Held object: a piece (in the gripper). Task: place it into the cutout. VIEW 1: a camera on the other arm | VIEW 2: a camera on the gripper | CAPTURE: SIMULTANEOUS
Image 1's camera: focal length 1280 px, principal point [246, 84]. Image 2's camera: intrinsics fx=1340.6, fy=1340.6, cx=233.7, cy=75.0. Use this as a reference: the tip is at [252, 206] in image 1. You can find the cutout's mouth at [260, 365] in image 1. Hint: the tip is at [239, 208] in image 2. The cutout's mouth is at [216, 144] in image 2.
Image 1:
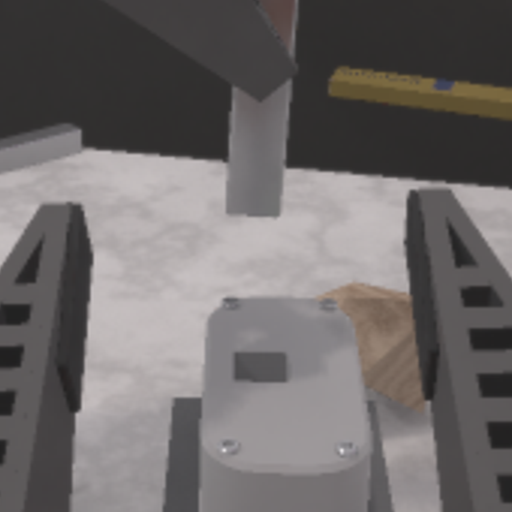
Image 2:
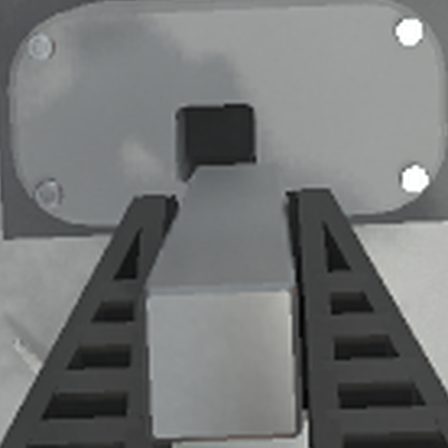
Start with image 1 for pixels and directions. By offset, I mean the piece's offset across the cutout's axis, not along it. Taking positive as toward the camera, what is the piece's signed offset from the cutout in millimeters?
+3.6 mm
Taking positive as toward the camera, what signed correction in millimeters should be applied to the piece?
-3.6 mm
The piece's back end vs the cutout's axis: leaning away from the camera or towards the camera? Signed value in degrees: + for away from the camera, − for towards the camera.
+1
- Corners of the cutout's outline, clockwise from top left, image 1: [233, 350], [287, 351], [289, 381], [232, 380]
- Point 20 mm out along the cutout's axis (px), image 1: [263, 281]
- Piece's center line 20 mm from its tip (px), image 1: [259, 111]
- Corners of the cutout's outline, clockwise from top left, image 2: [175, 107], [253, 103], [256, 180], [179, 184]
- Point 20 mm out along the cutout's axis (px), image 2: [213, 164]
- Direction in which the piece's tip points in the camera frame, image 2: [0.02, -0.05, 1.00]
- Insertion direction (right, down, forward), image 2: [0.00, -0.09, 1.00]
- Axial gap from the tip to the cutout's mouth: 38.5 mm
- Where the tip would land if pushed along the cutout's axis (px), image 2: [239, 160]
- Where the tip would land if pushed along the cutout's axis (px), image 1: [248, 374]
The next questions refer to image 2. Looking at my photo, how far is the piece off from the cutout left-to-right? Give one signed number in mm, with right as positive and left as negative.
+3.6 mm
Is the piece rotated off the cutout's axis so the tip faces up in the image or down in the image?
Down
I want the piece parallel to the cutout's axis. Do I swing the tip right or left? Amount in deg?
1 degree left
